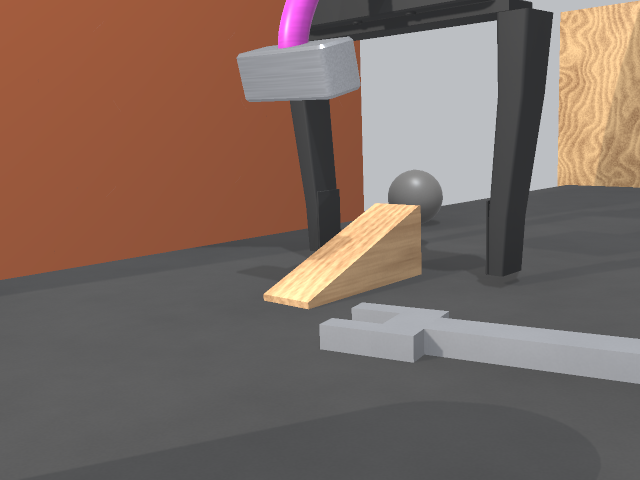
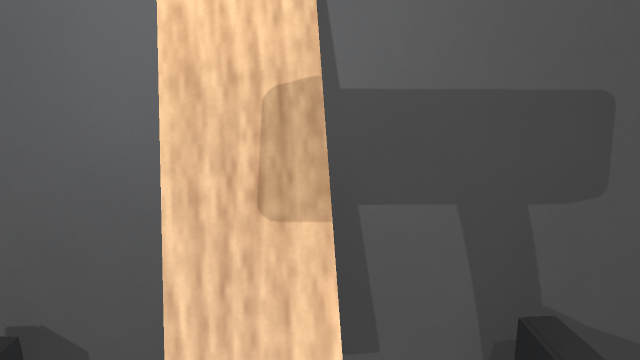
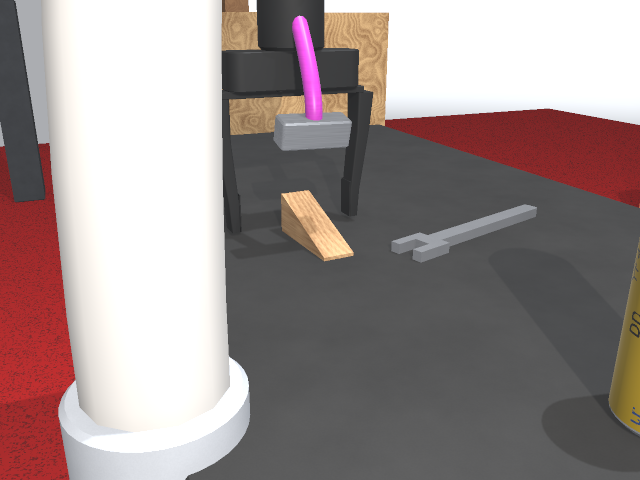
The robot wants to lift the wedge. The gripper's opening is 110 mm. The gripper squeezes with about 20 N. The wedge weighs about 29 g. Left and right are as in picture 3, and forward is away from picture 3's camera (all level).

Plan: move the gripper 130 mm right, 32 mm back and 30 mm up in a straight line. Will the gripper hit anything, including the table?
Yes
